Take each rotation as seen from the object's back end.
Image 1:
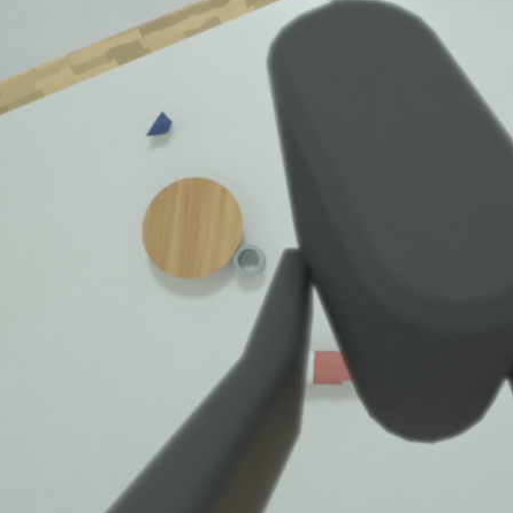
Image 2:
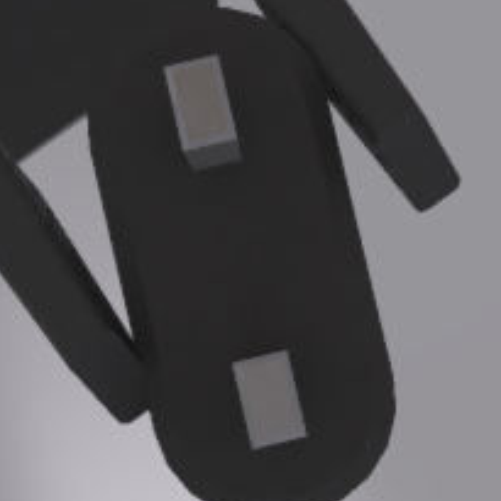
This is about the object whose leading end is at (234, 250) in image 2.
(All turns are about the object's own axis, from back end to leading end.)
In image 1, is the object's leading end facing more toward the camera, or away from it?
away
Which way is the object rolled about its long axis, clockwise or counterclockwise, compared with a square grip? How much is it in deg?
counterclockwise, 22 degrees
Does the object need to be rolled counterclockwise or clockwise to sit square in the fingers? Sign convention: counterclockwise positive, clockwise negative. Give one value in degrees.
-22
